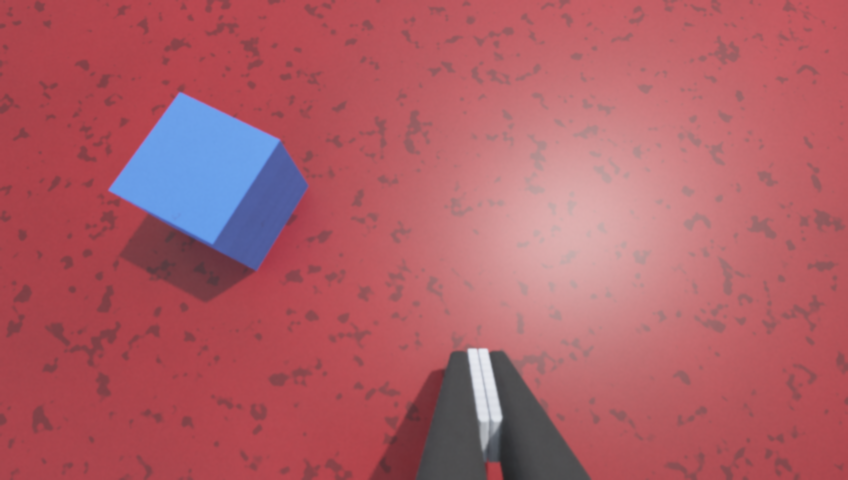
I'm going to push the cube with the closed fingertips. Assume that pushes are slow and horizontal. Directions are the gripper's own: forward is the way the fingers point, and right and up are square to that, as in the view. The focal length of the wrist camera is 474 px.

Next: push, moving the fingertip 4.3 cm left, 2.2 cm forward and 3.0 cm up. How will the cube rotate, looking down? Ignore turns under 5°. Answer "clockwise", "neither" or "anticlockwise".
anticlockwise
